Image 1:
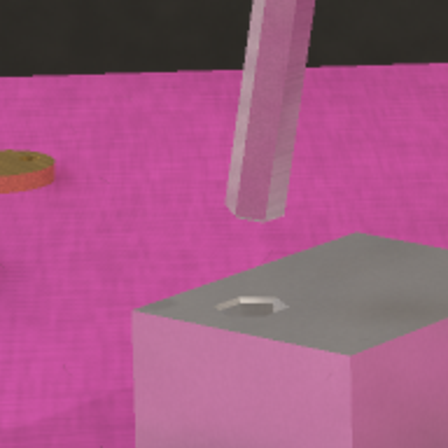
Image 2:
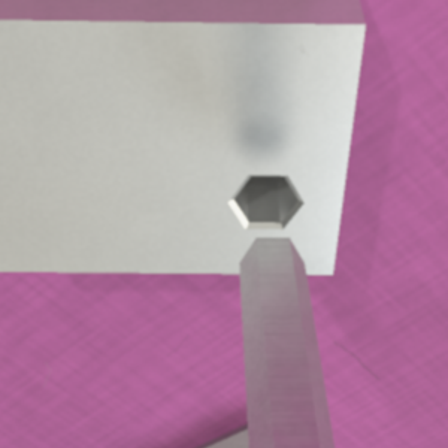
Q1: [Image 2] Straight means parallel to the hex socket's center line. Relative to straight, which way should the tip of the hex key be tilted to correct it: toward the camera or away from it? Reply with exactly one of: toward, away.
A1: toward
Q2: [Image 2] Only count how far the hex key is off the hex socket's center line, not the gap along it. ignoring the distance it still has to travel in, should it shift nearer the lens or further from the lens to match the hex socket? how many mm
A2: further from the lens, 1.0 mm
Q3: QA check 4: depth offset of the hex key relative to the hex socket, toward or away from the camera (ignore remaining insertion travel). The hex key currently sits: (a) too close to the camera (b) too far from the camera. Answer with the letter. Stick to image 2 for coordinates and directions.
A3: a
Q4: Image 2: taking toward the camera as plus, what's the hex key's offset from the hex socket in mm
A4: +1.0 mm
